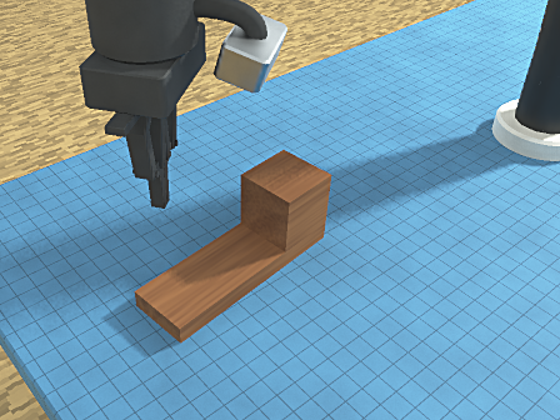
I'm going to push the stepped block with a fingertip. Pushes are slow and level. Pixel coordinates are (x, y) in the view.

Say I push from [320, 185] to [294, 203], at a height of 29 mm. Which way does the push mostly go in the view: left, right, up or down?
left

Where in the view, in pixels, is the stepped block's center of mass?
[260, 231]

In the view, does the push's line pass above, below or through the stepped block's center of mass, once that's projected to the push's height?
Through it

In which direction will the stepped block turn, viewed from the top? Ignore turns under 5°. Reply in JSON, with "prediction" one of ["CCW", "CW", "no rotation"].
{"prediction": "no rotation"}
